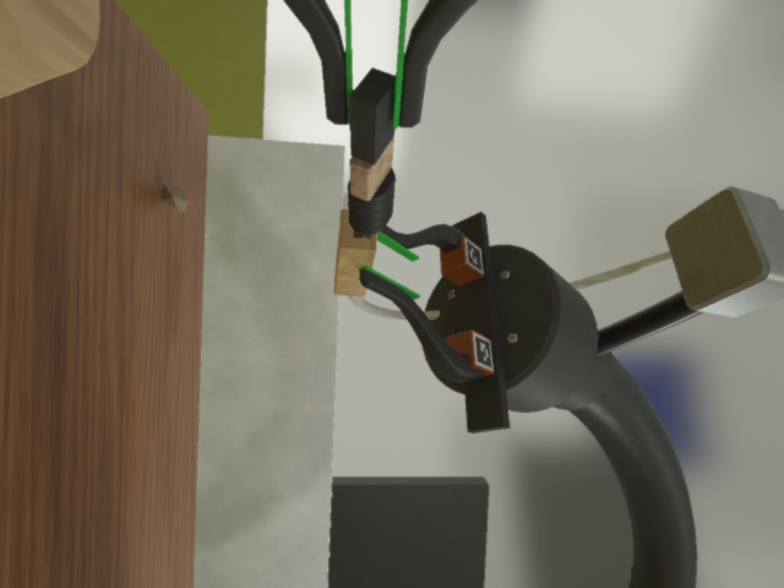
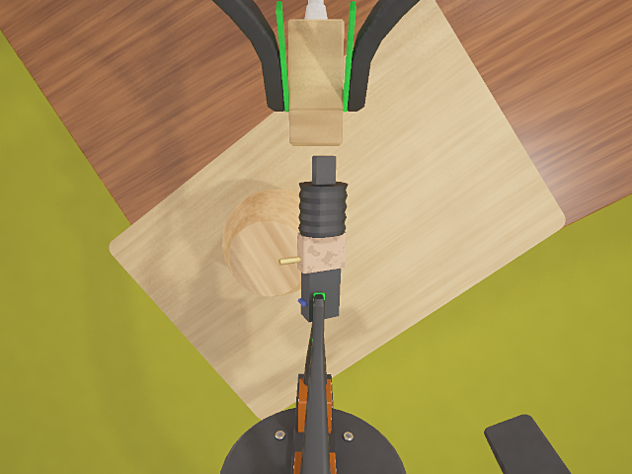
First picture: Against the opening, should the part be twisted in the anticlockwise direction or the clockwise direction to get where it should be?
anticlockwise

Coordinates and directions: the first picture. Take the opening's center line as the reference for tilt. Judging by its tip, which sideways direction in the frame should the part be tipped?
Left

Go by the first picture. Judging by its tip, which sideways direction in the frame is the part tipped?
Right

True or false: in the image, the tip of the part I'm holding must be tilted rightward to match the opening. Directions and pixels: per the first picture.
False

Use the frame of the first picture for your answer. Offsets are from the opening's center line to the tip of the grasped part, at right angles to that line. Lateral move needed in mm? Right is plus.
-4 mm

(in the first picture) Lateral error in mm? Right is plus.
4 mm

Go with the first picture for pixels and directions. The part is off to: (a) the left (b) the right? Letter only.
b

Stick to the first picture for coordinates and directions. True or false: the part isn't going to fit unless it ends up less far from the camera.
False

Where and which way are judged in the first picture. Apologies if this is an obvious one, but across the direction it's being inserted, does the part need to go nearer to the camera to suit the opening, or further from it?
further

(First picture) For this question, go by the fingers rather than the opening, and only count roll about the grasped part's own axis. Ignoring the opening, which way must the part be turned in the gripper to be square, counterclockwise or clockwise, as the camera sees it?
It must be turned counterclockwise in the gripper.

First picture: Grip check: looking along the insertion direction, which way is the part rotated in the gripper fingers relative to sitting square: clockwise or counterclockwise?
Clockwise
